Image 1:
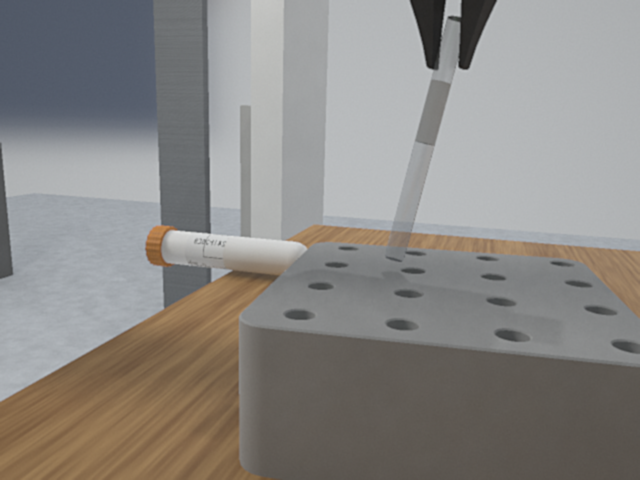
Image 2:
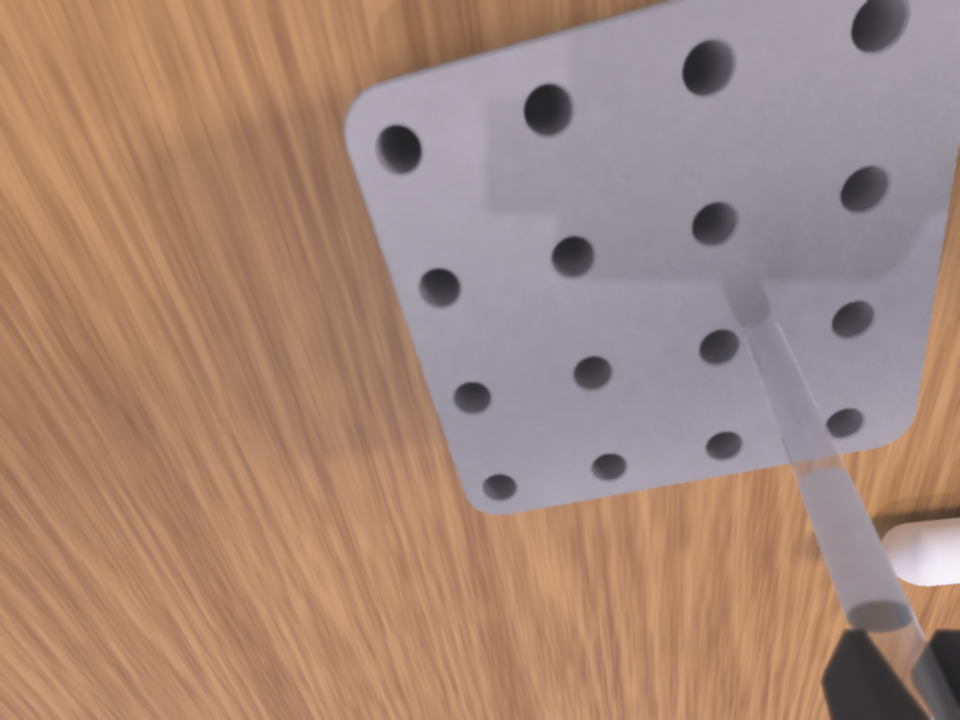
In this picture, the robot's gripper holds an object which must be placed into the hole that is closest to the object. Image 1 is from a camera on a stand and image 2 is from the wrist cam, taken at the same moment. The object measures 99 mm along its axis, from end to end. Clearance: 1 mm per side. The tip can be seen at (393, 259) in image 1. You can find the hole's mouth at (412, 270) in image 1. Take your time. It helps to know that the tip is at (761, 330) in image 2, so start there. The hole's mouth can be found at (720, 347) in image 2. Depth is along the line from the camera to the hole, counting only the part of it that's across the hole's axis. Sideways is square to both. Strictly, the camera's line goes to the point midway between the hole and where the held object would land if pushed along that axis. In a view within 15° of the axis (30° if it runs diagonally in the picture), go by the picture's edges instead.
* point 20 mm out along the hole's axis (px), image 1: (415, 225)
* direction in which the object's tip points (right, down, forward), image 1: [-0.23, 0.96, 0.16]
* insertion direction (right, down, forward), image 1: [-0.03, 0.98, 0.21]
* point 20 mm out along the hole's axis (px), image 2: (752, 387)
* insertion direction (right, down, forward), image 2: [0.00, -0.49, 0.87]
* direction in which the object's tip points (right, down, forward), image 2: [0.17, -0.59, 0.79]
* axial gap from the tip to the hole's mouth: 6 mm
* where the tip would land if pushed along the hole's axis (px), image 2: (751, 320)
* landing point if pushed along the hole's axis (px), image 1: (393, 272)
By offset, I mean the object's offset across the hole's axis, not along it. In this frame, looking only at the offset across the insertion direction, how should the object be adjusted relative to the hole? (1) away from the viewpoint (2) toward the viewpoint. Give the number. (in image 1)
1
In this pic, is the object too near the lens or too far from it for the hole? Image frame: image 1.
Too near
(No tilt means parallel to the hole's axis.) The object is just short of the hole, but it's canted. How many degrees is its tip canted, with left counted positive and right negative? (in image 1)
+11°
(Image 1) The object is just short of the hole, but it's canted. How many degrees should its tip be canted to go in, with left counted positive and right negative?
-11°
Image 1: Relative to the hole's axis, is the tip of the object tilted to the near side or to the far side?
near side
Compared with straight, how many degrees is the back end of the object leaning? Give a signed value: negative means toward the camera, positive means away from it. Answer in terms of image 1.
+4°
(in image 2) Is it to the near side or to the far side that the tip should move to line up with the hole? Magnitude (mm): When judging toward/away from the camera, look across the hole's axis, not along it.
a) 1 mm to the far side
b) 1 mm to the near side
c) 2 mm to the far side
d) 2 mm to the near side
a
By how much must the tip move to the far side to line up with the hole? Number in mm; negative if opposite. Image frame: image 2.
1
